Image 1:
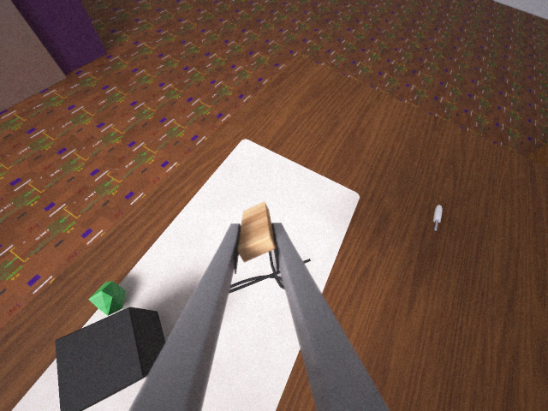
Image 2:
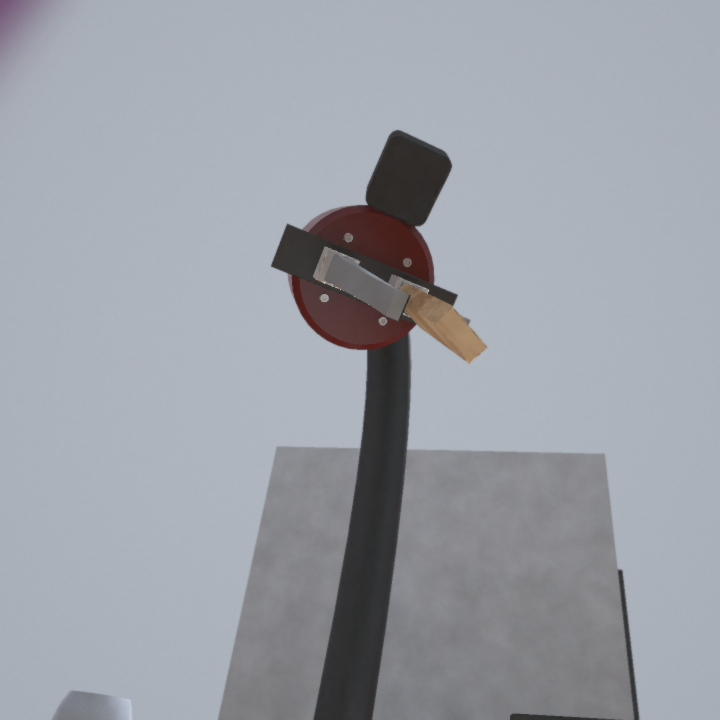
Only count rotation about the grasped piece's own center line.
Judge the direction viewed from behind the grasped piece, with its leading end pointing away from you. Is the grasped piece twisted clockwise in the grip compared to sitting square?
No

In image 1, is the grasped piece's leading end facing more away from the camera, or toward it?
Away

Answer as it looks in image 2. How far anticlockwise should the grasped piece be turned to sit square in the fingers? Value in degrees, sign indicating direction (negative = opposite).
25
